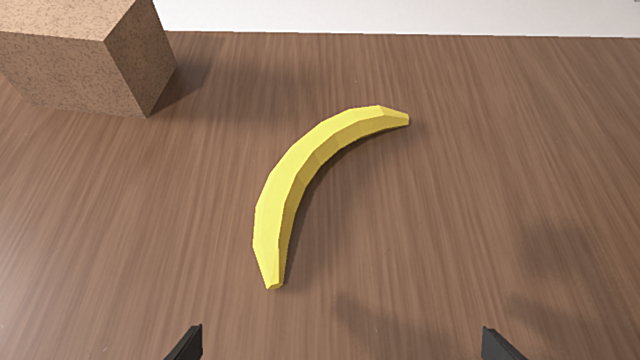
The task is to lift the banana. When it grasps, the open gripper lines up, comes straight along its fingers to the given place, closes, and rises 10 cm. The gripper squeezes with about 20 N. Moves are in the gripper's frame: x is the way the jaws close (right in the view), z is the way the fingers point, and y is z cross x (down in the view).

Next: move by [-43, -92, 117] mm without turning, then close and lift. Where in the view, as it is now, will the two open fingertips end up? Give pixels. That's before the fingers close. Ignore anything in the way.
[192, 110] and [345, 112]

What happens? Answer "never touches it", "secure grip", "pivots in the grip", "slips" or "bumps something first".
never touches it
